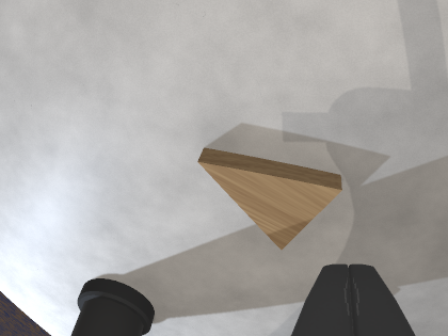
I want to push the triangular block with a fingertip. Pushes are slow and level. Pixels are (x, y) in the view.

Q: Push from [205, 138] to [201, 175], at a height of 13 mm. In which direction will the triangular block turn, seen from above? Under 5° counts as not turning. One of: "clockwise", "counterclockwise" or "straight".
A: counterclockwise
